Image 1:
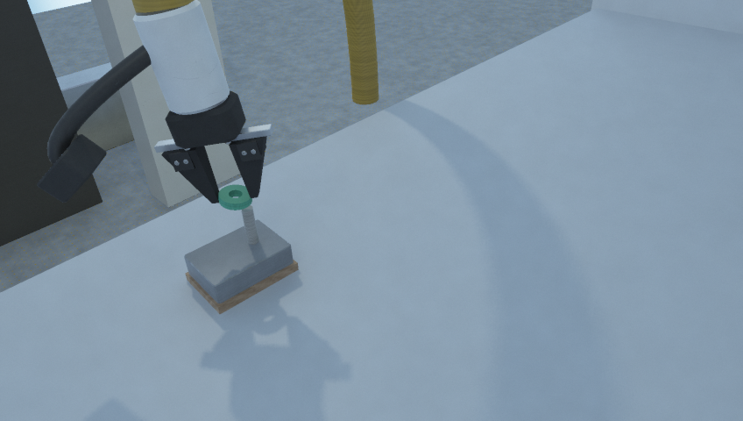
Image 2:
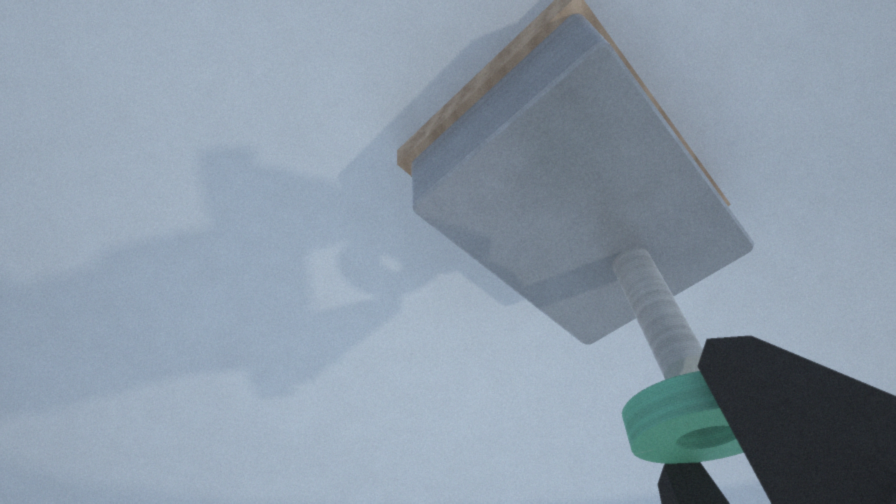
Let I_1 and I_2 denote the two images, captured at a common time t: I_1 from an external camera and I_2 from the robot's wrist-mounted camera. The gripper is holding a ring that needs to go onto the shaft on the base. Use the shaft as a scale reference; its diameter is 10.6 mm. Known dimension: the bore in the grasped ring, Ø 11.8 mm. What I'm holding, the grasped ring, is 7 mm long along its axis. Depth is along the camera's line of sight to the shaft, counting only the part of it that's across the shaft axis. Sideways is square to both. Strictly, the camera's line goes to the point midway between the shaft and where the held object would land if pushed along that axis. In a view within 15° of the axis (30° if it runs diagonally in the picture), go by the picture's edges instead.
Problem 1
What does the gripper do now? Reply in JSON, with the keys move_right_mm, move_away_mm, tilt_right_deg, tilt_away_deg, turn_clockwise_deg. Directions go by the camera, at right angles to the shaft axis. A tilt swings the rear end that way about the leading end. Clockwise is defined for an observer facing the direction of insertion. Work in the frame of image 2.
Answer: {"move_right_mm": 1.6, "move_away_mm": 8.8, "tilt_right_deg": 6, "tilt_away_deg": -7, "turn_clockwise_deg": 0}
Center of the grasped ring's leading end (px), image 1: (235, 200)
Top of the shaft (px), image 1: (246, 208)
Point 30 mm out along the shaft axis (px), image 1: (241, 180)
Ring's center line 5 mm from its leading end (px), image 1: (235, 196)
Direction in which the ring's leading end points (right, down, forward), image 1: [-0.12, 0.80, 0.59]
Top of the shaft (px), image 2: (687, 370)
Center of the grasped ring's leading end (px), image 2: (694, 402)
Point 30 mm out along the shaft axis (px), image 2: (755, 502)
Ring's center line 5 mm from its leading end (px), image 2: (703, 426)
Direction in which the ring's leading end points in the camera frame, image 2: [-0.04, -0.77, 0.64]
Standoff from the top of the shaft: 12.5 mm
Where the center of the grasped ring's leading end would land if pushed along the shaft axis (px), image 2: (669, 353)
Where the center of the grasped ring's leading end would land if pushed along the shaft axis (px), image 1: (238, 212)
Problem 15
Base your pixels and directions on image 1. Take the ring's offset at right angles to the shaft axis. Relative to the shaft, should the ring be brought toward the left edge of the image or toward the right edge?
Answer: It should be brought toward the right edge.
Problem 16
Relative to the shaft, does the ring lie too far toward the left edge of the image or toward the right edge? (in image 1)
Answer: It lies too far toward the left edge.
